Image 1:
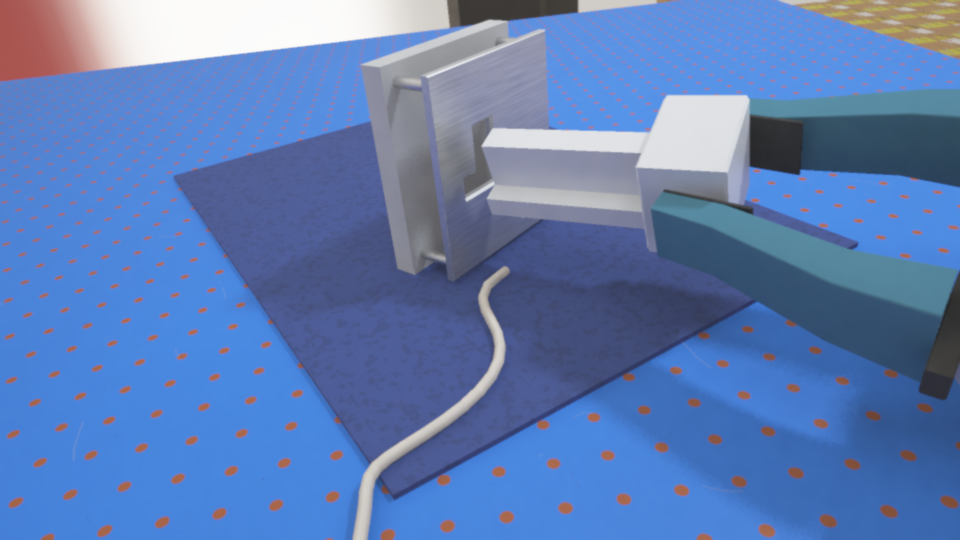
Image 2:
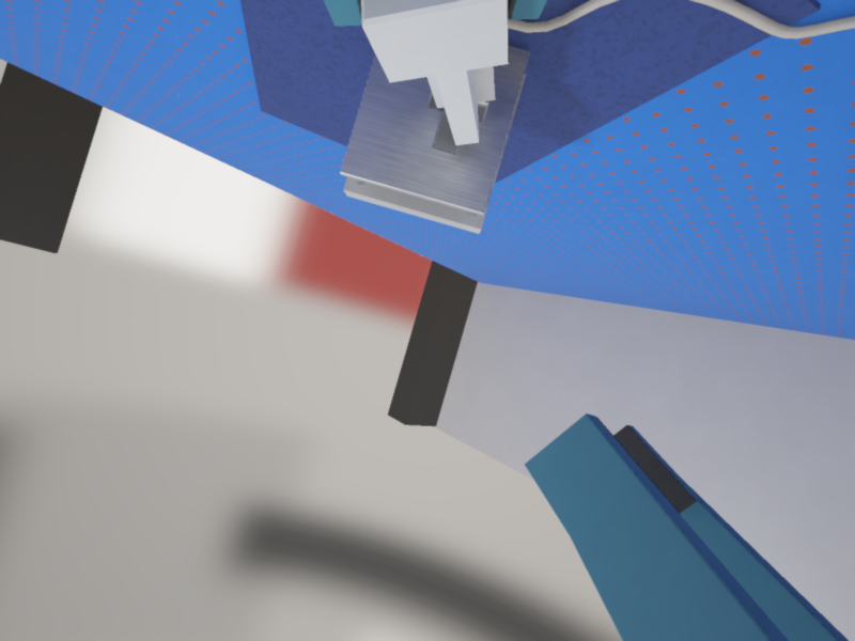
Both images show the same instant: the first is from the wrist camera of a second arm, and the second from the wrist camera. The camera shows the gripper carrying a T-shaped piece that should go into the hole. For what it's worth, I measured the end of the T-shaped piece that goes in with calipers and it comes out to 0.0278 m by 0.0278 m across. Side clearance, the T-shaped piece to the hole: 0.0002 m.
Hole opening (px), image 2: (452, 123)
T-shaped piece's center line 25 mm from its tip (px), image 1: (554, 168)
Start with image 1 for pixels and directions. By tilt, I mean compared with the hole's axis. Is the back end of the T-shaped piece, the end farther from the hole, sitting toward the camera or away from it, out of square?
Away from it
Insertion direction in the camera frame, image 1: [-0.78, -0.26, 0.57]
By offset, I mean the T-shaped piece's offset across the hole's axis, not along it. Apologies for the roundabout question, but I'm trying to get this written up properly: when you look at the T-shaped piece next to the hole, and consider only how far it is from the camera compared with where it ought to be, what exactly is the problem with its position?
It's too close to the camera
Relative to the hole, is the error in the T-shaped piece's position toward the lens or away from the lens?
Toward the lens
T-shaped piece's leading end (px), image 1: (496, 165)
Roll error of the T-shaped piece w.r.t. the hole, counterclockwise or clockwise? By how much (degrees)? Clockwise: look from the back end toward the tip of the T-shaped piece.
18° counterclockwise
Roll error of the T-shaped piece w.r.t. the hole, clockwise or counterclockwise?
Counterclockwise
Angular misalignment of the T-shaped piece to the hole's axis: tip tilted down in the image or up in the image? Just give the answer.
Down
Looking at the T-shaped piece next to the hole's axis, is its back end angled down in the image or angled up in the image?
Up
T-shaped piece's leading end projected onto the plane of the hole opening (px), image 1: (475, 160)
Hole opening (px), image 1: (485, 155)
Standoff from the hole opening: 11 mm
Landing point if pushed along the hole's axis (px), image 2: (464, 126)
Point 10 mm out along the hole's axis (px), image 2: (453, 112)
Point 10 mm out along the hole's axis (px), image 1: (504, 159)
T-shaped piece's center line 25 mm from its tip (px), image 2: (460, 85)
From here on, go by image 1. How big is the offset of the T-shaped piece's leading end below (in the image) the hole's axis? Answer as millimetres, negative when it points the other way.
+3
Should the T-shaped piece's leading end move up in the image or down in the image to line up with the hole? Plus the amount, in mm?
3 mm up
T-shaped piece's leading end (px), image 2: (466, 115)
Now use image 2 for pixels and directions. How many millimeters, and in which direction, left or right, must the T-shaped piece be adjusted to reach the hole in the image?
6 mm, left
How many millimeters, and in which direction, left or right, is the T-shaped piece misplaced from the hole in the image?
6 mm, right
